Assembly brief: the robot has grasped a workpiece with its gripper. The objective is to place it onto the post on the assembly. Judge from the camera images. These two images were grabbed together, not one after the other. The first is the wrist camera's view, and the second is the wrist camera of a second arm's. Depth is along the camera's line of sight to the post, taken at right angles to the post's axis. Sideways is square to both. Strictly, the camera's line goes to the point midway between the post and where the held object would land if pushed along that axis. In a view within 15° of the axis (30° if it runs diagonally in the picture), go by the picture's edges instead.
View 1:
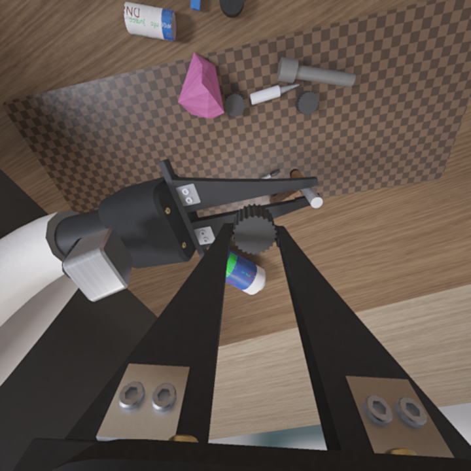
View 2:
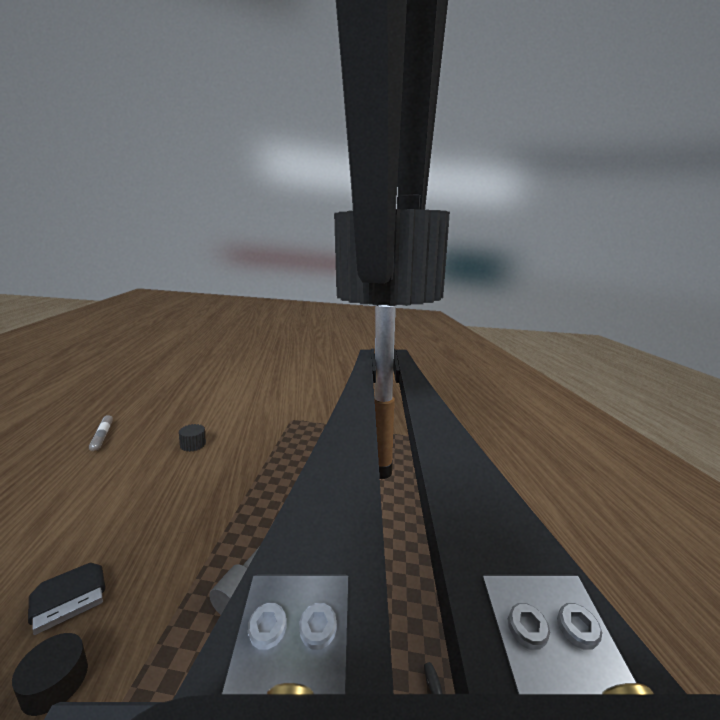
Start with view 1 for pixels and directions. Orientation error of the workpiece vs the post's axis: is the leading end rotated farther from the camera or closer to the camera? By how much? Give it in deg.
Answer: 0°
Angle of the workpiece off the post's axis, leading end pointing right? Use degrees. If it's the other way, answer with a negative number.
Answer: 0
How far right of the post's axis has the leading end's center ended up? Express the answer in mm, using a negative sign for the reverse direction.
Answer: -44.1
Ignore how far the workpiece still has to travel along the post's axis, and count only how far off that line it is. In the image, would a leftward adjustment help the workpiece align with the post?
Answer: No
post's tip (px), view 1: [316, 202]
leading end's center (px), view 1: [253, 222]
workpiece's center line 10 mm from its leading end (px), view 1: [254, 228]
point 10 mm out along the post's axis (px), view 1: [321, 208]
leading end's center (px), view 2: [389, 295]
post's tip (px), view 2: [385, 304]
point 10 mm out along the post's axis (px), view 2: [386, 278]
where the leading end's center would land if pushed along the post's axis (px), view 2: [387, 338]
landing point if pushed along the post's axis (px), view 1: [252, 215]
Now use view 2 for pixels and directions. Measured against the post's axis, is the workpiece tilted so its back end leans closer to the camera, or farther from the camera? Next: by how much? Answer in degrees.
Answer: 0°
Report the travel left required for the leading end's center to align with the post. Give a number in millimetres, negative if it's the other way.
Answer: +1.0
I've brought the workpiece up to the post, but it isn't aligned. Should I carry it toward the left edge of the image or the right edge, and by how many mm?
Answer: The left edge, 1.0 mm
